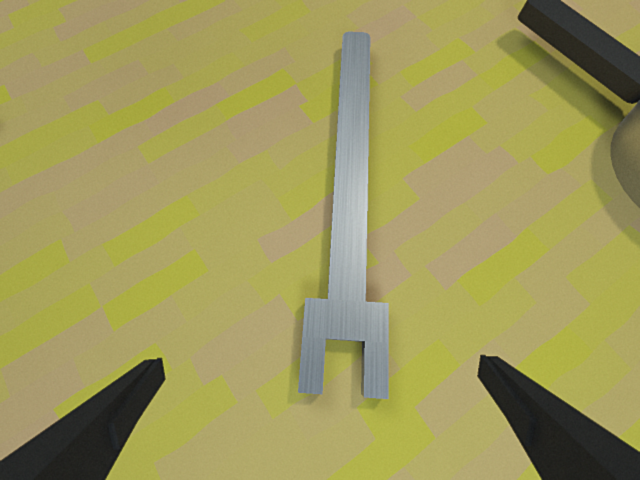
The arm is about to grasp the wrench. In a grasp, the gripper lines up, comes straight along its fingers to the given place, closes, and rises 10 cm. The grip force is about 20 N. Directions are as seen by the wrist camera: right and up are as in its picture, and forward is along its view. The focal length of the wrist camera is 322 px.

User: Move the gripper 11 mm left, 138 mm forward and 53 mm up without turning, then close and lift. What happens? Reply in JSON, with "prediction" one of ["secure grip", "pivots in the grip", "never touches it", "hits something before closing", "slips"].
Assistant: {"prediction": "hits something before closing"}

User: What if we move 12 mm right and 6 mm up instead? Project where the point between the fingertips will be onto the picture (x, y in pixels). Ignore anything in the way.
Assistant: [369, 343]

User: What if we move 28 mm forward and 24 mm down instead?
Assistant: [320, 405]

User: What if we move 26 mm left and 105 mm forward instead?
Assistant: [274, 294]

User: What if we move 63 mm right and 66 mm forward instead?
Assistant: [458, 309]
